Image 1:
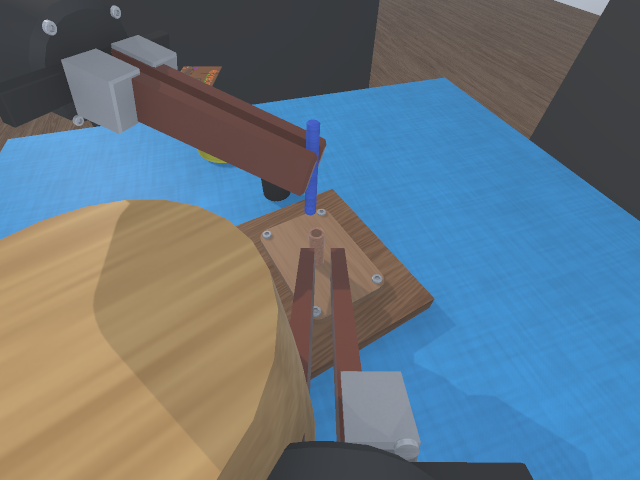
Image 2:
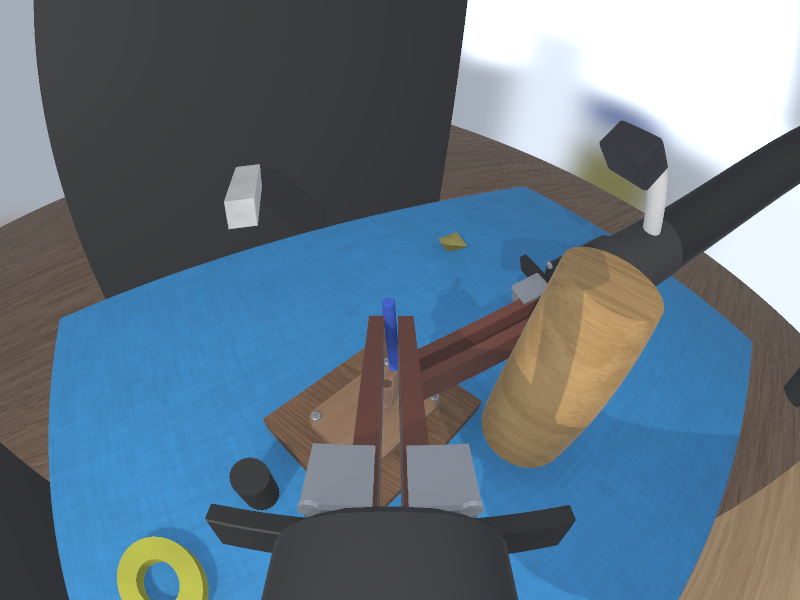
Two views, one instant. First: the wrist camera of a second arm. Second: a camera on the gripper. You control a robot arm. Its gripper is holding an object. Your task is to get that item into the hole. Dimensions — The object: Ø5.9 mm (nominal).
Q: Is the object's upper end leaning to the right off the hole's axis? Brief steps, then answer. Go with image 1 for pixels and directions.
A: Bottom at (310, 212)
30 mm back along its center line: (312, 160)
If it were straight, that would be at (309, 165)
The difference has a component of 3.0 px to the right
At about 2.18 px/mm, that's 3.0 / 2.18 = 1.4 mm
Its upper end leans asin(1.4 / 30) = 3° that way, so its bottom points to the left
Answer: Yes
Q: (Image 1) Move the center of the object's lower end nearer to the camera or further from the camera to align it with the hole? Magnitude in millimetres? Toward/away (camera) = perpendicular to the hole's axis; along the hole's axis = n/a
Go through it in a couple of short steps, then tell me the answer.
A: Image 1: bottom at (310, 212), hole at (316, 232)
Image 2: bottom at (394, 367), hole at (386, 383)
Let g be the gap along the axis, d the offset away from image 1's camera, and s the offset to the right in image 1
s ≈ -3.3 mm
In image 1 it looks 10.6 mm out along the axis: 0.67 g + 0.75 d + 0.01 s = 10.6
In image 2 it looks 9.0 mm out along the axis: 0.6 g - 0.33 d + 0.73 s = 9.0
Solving: g = 18.0 mm, d = -1.9 mm
Answer: 1.9 mm further
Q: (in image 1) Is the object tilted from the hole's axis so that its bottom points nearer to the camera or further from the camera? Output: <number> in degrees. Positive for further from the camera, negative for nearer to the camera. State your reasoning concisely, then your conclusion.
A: Bottom at (310, 212)
30 mm back along its center line: (312, 160)
If it were straight, that would be at (309, 165)
The difference has a component of 5.5 px further from the camera
At about 1.31 px/mm, that's 5.5 / 1.31 = 4.2 mm
Its upper end leans asin(4.2 / 30) = 8° that way, so its bottom points nearer to the camera
Answer: -8
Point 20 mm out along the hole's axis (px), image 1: (316, 207)
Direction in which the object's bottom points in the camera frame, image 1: [-0.05, 0.75, 0.66]
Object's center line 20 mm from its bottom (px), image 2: (392, 343)
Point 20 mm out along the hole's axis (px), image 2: (389, 361)
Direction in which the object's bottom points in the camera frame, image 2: [0.07, 0.75, 0.65]
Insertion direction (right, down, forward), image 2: [-0.08, 0.75, 0.65]
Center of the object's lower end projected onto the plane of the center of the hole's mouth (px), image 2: (391, 387)
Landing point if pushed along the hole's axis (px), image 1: (310, 235)
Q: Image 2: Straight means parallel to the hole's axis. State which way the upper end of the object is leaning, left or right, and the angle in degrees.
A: Left, 8 degrees
